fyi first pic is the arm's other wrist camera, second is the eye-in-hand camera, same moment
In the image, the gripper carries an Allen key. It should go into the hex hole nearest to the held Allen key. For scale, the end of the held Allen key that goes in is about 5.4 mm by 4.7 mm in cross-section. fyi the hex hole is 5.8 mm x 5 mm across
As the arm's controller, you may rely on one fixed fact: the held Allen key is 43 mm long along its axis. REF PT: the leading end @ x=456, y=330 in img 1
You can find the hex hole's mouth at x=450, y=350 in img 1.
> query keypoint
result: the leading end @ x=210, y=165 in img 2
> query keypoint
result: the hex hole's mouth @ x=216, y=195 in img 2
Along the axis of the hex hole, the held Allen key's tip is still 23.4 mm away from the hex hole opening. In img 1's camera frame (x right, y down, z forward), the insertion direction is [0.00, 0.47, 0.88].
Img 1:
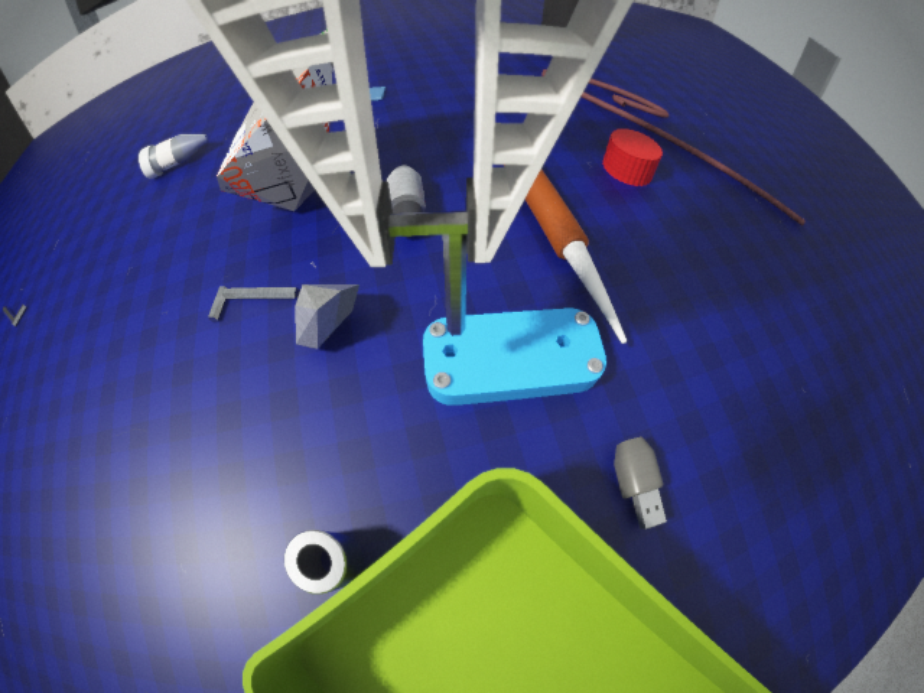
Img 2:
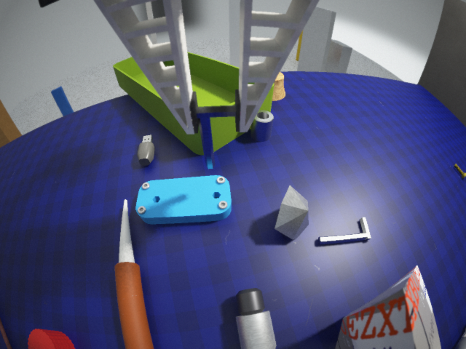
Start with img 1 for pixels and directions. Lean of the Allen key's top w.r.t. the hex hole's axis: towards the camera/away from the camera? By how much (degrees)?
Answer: Away, 5.3°

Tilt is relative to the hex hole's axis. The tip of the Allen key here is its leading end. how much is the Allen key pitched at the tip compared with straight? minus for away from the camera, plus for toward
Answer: +5.3°

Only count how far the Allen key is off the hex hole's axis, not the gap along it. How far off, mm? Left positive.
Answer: -2.0 mm

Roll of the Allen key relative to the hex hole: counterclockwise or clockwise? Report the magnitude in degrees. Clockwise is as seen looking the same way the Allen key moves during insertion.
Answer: Clockwise, 3.4°

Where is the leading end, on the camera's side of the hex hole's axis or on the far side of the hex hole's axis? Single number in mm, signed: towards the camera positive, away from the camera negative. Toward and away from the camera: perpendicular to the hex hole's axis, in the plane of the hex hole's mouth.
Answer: 5.3

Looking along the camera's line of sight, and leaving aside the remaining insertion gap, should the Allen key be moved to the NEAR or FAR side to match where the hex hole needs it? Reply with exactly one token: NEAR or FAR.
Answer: FAR
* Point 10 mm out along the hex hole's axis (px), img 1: x=449, y=336
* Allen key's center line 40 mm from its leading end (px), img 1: x=454, y=222
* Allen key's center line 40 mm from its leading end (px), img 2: x=203, y=111
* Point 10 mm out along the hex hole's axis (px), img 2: x=215, y=186
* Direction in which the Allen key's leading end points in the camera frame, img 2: [0.01, 0.55, 0.84]
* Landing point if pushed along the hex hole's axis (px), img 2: x=213, y=188
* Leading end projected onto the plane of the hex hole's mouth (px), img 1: x=456, y=364
